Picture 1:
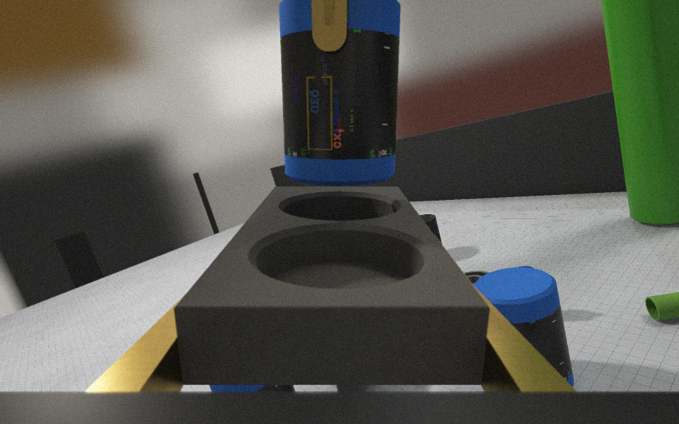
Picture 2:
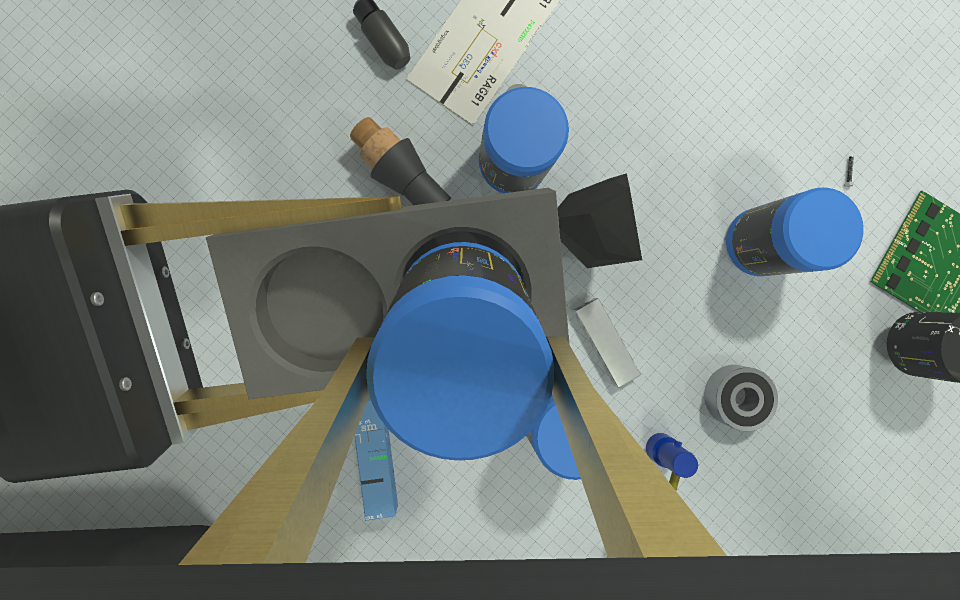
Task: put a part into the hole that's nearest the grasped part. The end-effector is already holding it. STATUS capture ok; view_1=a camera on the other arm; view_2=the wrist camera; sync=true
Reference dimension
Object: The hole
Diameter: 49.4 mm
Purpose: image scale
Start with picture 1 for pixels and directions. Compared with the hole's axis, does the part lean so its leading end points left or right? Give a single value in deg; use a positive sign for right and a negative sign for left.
0
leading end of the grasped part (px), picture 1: [339, 176]
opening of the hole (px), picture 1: [339, 203]
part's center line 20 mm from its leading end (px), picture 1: [339, 128]
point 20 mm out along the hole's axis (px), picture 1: [339, 158]
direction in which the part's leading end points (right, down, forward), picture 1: [0.00, 0.97, 0.26]
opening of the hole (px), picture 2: [462, 295]
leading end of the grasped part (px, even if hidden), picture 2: [462, 304]
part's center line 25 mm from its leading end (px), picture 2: [462, 326]
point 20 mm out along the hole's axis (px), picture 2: [462, 310]
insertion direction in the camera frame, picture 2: [-0.02, -0.27, 0.96]
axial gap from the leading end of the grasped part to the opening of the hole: 12.2 mm
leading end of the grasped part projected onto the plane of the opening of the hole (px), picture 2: [462, 295]
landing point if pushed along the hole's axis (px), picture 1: [339, 203]
